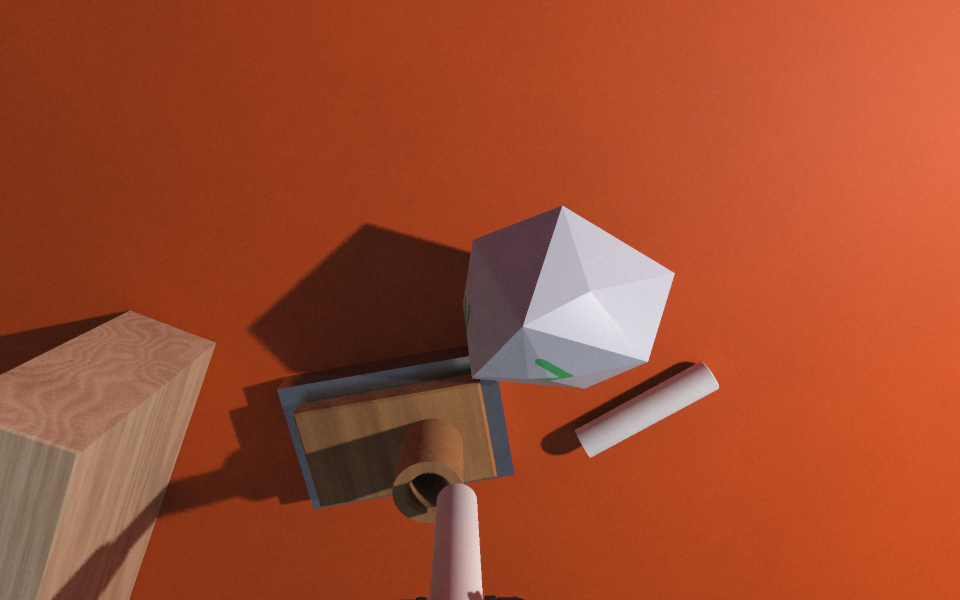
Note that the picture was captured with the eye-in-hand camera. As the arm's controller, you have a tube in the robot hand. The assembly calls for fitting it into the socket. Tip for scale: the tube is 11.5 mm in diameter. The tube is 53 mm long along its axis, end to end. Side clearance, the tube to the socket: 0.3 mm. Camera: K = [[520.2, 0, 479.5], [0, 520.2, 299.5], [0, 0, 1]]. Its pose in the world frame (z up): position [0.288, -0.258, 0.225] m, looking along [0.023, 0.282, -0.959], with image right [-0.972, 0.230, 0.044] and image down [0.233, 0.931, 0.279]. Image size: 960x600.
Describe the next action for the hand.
Swing the tube's tail end 5° to the far side, pivoting on its tip. Shift the tube 0.008 m left and 0.003 m to the far side. Then guide it straight in.
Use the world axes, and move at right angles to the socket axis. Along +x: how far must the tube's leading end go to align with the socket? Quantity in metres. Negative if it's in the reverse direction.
0.009
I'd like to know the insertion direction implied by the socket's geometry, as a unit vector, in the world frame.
[0.00, 0.00, -1.00]
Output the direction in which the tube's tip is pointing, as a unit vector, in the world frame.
[0.02, 0.08, -1.00]
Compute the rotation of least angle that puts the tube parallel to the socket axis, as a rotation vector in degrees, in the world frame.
[-5, 1, 0]
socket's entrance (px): (428, 492)
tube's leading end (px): (456, 501)
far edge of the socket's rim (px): (427, 510)
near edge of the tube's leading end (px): (457, 483)
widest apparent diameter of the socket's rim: 40 px
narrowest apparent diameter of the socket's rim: 34 px
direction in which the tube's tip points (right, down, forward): [-0.04, -0.20, 0.98]
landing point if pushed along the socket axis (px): (456, 486)
